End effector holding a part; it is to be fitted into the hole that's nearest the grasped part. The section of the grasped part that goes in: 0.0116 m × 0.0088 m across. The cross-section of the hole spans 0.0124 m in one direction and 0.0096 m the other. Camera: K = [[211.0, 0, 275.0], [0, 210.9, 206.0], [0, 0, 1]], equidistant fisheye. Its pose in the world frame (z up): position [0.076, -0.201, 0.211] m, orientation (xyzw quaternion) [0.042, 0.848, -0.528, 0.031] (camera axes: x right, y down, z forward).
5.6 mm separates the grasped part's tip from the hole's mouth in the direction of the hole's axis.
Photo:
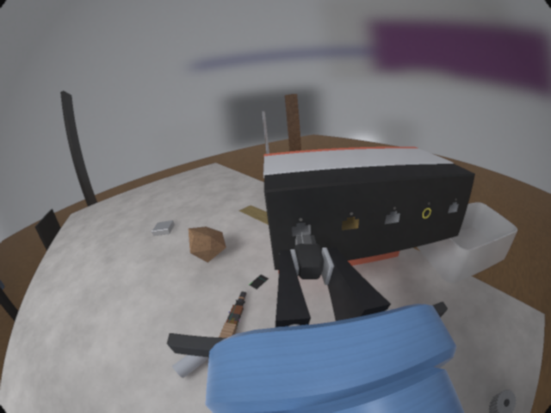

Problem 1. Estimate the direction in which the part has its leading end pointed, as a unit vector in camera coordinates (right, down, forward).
[0.03, -0.35, 0.93]
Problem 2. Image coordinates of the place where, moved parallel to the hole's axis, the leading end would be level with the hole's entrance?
(303, 234)
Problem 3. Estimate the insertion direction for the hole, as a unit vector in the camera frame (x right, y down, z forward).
[-0.04, -0.44, 0.90]
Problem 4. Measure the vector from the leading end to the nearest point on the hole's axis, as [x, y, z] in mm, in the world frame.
[1.4, 0.0, 3.4]
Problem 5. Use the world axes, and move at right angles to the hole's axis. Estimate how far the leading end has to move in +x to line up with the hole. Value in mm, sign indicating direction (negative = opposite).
+1.4
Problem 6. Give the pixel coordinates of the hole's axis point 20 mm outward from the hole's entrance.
(306, 249)
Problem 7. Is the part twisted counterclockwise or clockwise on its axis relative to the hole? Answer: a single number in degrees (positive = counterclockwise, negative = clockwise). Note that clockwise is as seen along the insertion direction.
-7
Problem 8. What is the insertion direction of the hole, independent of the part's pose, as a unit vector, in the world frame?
[0.00, -1.00, 0.00]
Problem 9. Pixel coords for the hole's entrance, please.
(301, 230)
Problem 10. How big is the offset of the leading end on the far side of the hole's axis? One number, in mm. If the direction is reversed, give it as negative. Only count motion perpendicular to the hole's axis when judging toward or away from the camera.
+3.6
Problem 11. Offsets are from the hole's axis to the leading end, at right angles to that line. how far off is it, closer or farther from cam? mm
farther, 3.6 mm
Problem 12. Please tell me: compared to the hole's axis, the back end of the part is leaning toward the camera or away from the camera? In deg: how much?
6° toward
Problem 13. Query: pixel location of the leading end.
(304, 239)
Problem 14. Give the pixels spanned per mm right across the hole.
1.5
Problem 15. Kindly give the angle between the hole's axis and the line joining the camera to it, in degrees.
34
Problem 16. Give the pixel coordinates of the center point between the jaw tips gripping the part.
(307, 258)
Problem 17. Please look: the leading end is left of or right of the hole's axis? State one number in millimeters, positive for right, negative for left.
+0.7
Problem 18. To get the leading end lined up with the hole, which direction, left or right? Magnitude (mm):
0.7 mm left
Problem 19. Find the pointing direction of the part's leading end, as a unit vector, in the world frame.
[-0.06, -0.99, -0.10]
